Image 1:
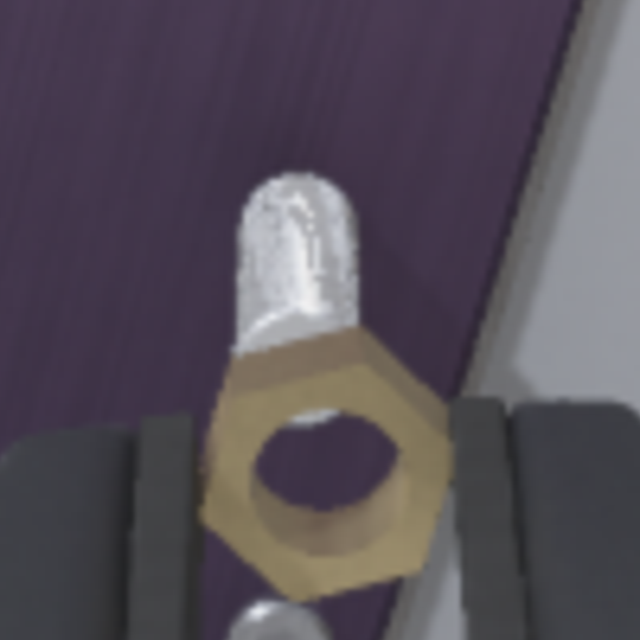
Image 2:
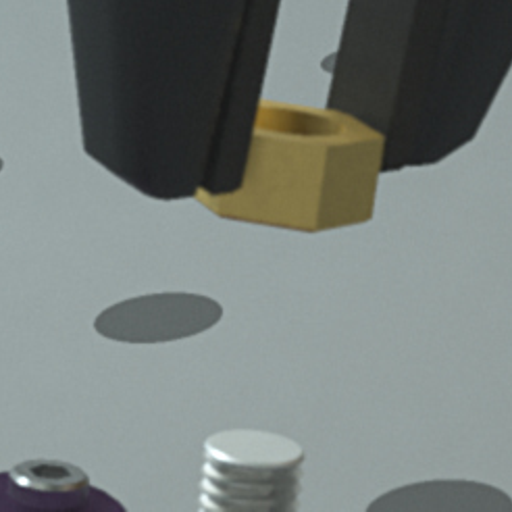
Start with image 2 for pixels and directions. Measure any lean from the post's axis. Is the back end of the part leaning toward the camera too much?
No

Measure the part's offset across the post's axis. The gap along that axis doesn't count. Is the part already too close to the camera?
No

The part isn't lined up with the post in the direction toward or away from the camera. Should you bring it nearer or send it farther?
Nearer

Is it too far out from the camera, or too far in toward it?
Too far out from the camera, 2 mm.

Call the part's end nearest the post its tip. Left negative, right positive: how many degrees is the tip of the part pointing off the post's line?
-2°

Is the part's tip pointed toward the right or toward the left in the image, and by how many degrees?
Toward the left, 2°
